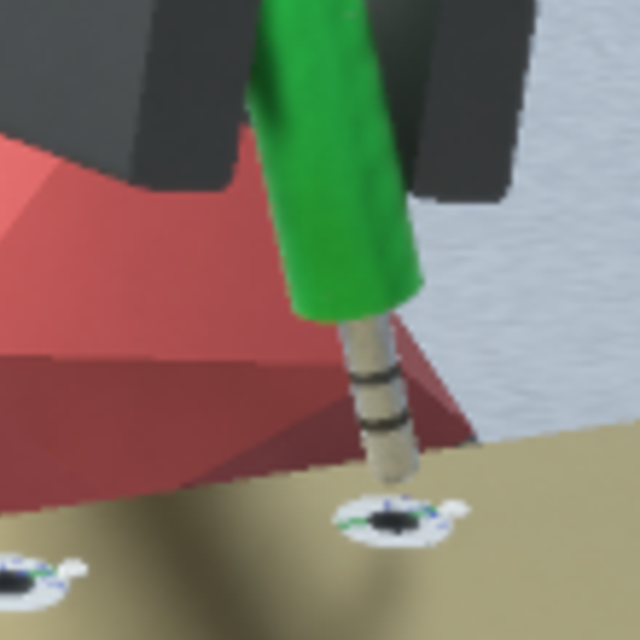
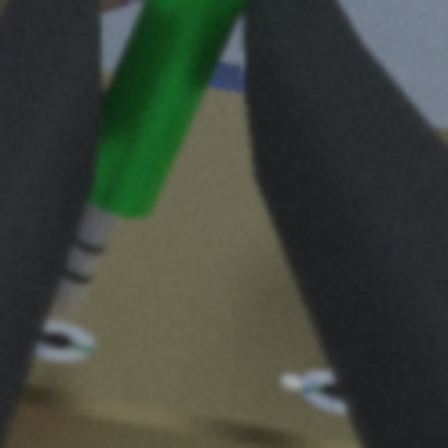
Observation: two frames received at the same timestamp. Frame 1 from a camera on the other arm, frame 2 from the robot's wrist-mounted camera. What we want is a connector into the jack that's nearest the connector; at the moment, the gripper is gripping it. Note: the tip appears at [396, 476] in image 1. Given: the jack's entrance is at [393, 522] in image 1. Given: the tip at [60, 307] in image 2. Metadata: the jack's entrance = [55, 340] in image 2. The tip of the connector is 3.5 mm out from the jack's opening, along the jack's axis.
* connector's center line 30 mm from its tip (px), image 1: [311, 75]
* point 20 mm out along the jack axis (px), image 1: [414, 253]
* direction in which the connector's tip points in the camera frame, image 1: [0.19, 0.92, 0.34]
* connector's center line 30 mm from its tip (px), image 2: [173, 51]
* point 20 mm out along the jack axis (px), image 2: [84, 151]
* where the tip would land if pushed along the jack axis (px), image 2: [55, 340]
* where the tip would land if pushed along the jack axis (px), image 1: [393, 522]
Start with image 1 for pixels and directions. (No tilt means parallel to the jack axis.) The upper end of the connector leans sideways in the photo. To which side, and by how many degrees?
Left, 15°
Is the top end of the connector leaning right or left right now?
Left
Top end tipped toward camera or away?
toward
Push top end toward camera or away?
away
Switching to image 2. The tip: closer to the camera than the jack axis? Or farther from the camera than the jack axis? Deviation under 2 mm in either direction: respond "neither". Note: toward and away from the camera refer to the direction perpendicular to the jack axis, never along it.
neither
